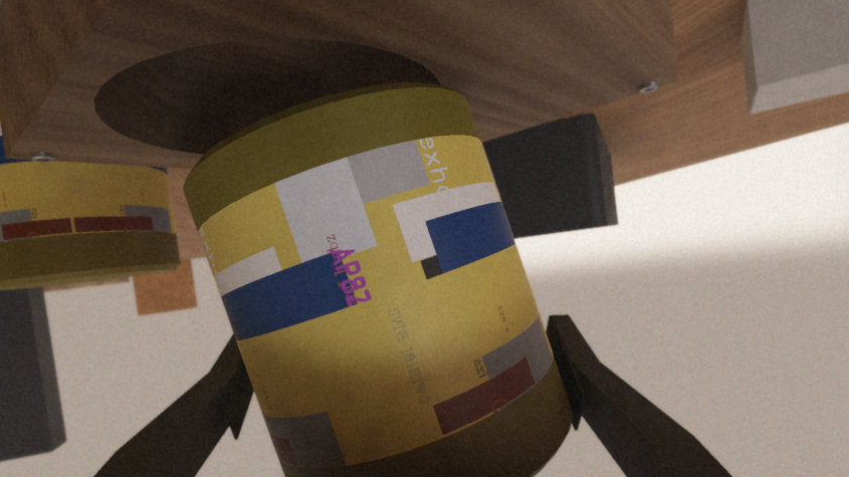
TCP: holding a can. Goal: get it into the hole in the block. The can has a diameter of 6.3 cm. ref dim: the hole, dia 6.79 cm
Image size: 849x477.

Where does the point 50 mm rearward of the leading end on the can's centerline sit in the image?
(403, 360)
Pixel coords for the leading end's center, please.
(329, 149)
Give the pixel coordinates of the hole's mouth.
(284, 116)
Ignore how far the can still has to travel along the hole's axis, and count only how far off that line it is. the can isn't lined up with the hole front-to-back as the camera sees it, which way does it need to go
forward, toward the camera
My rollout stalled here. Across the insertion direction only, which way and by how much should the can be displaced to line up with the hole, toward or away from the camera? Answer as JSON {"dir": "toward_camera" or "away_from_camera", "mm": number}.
{"dir": "toward_camera", "mm": 2}
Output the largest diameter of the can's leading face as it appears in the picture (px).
276 px
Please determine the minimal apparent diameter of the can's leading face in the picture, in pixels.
81 px
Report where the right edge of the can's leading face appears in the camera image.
(450, 114)
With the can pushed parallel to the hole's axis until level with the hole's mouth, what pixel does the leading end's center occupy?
(325, 116)
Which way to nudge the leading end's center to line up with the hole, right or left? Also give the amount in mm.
Left, 9 mm
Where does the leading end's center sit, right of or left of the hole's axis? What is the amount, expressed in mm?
Right, 9 mm
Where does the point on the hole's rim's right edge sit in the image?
(437, 105)
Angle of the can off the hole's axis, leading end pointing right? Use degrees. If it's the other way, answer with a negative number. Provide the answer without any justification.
-11
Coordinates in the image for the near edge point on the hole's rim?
(263, 39)
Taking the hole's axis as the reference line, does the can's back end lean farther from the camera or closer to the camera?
Closer
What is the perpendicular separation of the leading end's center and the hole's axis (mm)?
9 mm
